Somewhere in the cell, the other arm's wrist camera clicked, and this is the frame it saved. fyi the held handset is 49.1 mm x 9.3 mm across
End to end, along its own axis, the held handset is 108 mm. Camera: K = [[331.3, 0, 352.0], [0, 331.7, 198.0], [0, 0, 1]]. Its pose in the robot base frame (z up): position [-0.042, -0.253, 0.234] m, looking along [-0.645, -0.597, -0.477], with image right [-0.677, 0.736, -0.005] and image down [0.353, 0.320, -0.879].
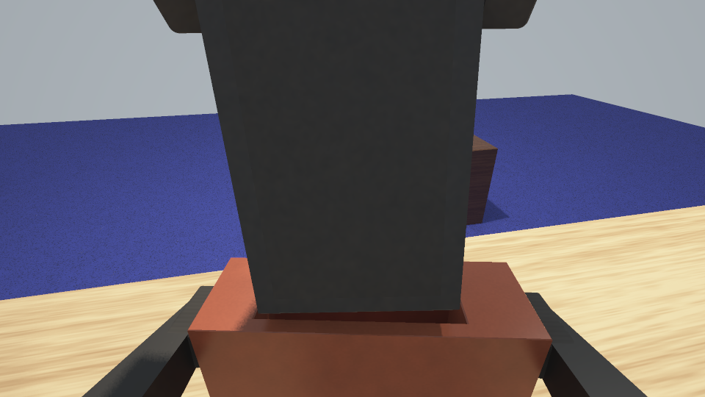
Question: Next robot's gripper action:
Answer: Tilt the held handset's tail end 3 degrees right and 6 degrees closer to the camera, pivoting on its tip. Shift the held handset 4.7 mm farther from the camera. Then slide it straight in.
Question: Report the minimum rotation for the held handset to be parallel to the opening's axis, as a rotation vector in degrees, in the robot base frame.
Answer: [-6, 2, 0]
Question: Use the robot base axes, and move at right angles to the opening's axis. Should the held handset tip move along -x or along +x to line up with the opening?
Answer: -x
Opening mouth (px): [359, 299]
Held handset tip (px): [357, 301]
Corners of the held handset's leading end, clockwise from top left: [271, 294], [447, 290], [454, 310], [263, 313]
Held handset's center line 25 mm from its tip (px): [352, 213]
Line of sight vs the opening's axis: 46 degrees
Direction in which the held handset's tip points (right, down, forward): [0.06, 0.93, 0.37]
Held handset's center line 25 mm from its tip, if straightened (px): [357, 217]
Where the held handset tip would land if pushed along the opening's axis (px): [357, 312]
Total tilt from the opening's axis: 6 degrees
